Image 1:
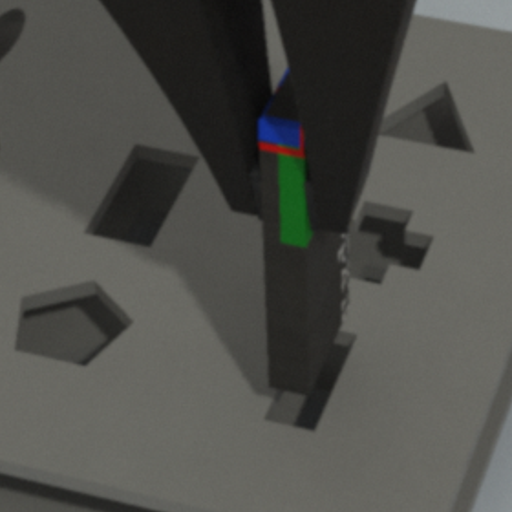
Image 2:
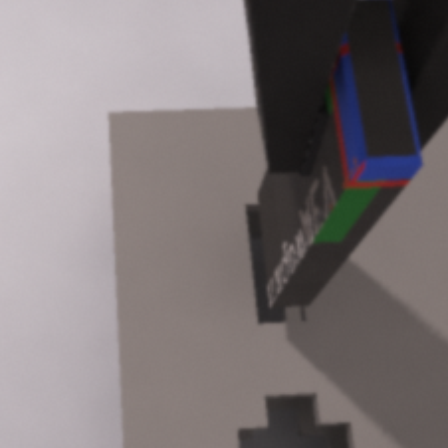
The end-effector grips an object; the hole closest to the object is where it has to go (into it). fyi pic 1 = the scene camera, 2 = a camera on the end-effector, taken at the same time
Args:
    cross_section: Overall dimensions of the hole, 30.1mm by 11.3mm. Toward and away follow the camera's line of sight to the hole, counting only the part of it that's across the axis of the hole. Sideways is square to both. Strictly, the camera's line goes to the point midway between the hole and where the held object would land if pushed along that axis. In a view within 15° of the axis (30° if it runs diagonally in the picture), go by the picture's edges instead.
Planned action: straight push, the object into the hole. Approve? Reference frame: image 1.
Yes. It's lined up and straight, so slide it straight in.
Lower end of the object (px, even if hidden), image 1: [309, 350]
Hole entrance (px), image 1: [311, 376]
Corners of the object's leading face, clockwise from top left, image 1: [313, 306], [343, 313], [306, 395], [274, 388]
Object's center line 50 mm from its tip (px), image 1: [306, 169]
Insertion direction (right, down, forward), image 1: [0.03, 0.69, 0.72]
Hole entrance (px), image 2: [274, 261]
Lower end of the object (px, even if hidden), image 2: [281, 249]
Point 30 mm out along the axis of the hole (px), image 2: [301, 212]
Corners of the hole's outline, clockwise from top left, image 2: [245, 204], [290, 202], [306, 321], [258, 323]
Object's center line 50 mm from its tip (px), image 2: [336, 149]
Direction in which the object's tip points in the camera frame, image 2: [-0.05, 0.33, 0.94]
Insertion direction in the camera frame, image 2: [-0.05, 0.34, 0.94]
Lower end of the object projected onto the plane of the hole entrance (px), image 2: [275, 261]
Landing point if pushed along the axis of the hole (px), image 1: [310, 376]
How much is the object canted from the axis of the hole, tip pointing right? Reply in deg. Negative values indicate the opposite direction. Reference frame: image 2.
0.1
